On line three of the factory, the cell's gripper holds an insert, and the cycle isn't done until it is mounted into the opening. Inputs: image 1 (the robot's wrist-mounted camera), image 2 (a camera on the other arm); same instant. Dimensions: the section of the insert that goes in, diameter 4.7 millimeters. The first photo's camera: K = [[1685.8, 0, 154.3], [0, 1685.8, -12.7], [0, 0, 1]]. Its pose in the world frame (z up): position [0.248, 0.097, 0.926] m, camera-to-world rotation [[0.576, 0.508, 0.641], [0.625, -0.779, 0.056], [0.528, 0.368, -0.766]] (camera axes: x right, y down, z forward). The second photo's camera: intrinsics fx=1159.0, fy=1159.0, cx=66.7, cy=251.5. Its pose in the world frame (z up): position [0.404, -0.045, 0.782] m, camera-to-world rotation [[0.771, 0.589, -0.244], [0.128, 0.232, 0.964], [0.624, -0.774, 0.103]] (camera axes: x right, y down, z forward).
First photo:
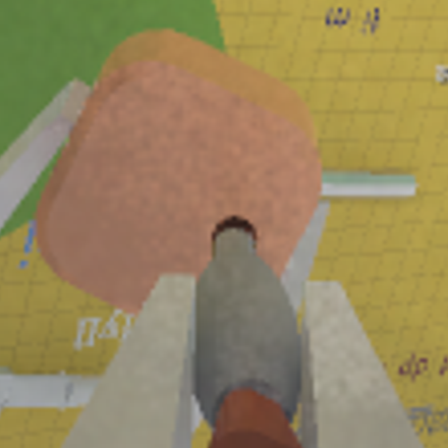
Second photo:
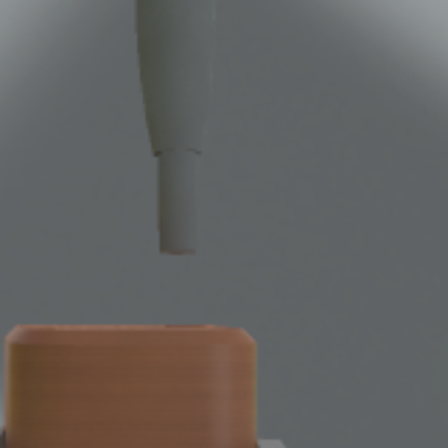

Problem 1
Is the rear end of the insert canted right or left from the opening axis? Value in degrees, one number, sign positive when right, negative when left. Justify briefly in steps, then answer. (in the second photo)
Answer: Tip at [178, 252]
30 mm back along its center line: [175, 9]
If it were straight, that would be at [178, 4]
The difference has a component of 3.6 px left
At about 8.25 px/mm, that's 3.6 / 8.25 = 0.4 mm
Its rear end leans asin(0.4 / 30) = 1° that way, so its tip points right
=> -1
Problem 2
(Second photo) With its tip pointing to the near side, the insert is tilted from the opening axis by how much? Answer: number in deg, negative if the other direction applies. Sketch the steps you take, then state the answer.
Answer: Tip at [178, 252]
30 mm back along its center line: [175, 9]
If it were straight, that would be at [178, 4]
The difference has a component of 4.2 px to the far side
At about 2.04 px/mm, that's 4.2 / 2.04 = 2.1 mm
Its rear end leans asin(2.1 / 30) = 4° that way, so its tip points to the near side
=> 4
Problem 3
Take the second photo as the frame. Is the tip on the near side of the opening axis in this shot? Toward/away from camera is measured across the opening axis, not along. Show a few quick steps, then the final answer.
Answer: The second photo: tip at [178, 252], opening at [186, 326]
The first photo: tip at [233, 250], opening at [234, 238]
Let g be the gap along the axis, d the offset away from the second photo's camera, and s the offset to the right in the second photo
s ≈ -0.9 mm
In the second photo it looks 8.9 mm out along the axis: 1.0 g + 0.03 d = 8.9
In the first photo it looks 1.2 mm out along the axis: 0.28 g - 0.77 d + 0.57 s = 1.2
Solving: g = 8.9 mm, d = 1.0 mm
=> No
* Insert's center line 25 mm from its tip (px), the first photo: [240, 313]
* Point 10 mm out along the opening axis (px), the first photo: [234, 266]
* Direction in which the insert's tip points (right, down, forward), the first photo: [0.02, -0.07, 1.00]
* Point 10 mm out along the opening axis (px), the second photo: [186, 242]
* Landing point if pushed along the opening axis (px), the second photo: [178, 326]
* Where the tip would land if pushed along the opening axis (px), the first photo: [234, 226]
